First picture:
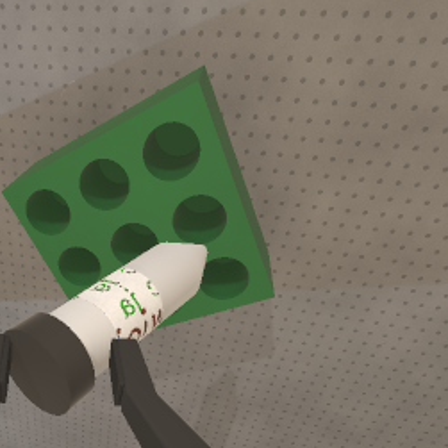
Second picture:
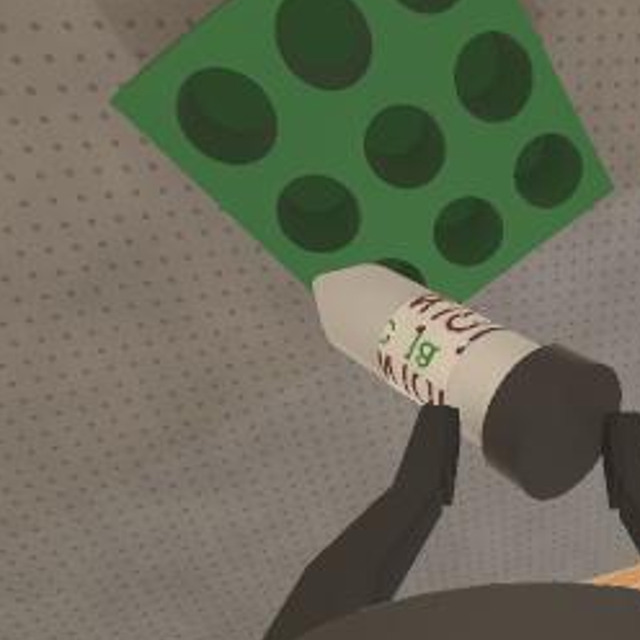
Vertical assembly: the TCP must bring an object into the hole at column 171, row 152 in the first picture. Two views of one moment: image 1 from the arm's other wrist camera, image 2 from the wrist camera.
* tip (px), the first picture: (200, 251)
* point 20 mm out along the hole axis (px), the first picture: (166, 165)
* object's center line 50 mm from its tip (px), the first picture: (130, 302)
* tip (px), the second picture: (322, 284)
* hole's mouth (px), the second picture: (391, 291)
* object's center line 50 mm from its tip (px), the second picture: (427, 346)
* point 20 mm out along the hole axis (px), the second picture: (399, 316)
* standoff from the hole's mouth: 43 mm
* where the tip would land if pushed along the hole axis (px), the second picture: (315, 230)
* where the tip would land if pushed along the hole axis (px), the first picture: (205, 212)

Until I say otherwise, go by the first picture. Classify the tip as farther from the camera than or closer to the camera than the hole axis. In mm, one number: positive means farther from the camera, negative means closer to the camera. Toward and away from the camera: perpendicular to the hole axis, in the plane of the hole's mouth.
26

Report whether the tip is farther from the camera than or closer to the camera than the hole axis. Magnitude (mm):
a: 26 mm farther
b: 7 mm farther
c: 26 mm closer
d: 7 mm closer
a

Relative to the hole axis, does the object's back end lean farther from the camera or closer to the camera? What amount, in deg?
farther, 3 deg

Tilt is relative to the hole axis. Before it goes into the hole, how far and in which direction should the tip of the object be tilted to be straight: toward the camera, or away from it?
3° away from the camera

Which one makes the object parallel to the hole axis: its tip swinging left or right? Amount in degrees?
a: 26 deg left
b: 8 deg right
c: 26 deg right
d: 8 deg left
a
